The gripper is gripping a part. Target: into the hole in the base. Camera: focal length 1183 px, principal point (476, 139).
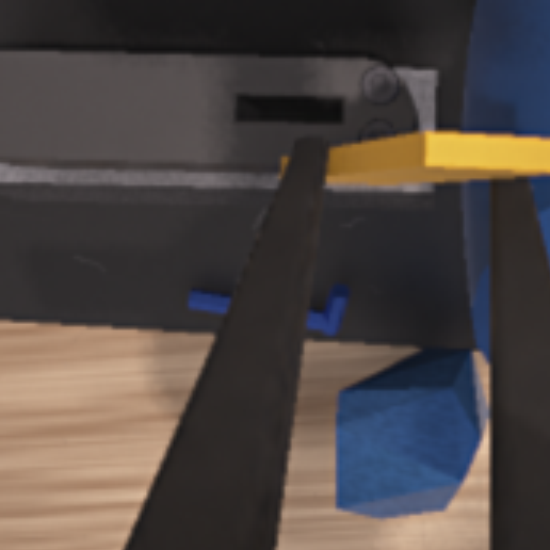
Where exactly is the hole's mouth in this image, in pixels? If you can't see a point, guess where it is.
(289, 108)
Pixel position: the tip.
(334, 171)
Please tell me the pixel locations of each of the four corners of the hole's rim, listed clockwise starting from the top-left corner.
(235, 94), (344, 97), (343, 123), (234, 120)
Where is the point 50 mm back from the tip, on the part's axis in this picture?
(464, 156)
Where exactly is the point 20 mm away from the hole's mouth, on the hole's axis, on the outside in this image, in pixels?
(269, 92)
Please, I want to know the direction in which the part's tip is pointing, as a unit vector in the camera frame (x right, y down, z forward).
[-0.40, 0.06, 0.92]
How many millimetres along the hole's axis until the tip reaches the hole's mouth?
Can't tell exactly when looking along the axis: about 0 to 20 mm. A side view would help.
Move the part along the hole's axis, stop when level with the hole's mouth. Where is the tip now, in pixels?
(340, 175)
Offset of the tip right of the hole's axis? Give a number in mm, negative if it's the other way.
8.2
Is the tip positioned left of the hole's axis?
No
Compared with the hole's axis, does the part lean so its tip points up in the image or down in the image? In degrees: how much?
Up, 1.4°
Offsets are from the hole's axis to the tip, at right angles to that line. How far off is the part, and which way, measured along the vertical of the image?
10.5 mm toward the bottom
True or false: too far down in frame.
True
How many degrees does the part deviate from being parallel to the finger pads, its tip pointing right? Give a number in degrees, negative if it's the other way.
-22.7
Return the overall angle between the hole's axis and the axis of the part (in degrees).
22.7°
